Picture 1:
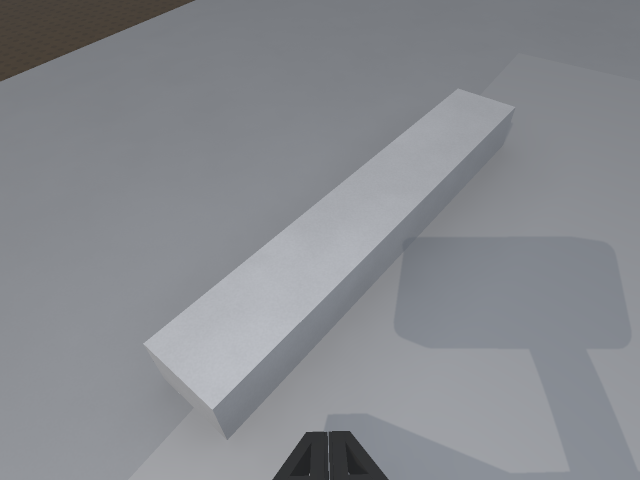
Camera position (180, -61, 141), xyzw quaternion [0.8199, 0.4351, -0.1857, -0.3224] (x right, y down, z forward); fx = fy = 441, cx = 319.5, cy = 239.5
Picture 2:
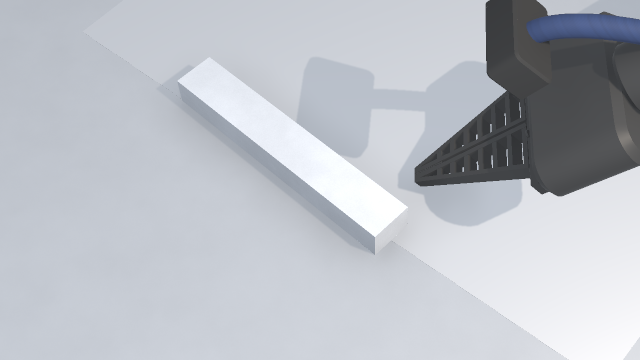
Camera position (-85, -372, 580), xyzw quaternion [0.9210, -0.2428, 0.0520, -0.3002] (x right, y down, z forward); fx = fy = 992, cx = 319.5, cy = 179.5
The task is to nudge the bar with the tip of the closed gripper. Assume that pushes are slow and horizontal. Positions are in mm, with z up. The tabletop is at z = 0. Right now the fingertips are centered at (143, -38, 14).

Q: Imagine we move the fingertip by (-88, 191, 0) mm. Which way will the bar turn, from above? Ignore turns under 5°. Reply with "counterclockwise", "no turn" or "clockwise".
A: no turn
